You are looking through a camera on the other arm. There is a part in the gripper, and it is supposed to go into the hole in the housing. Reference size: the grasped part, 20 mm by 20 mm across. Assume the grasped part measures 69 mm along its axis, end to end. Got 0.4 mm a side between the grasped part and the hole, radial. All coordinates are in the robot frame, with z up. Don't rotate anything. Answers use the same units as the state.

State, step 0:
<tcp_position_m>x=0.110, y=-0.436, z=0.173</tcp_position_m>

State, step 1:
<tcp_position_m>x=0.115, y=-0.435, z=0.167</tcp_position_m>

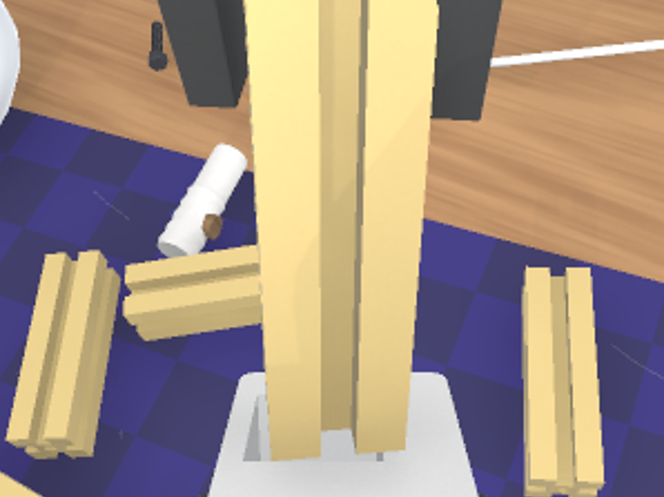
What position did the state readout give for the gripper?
x=0.115, y=-0.435, z=0.167
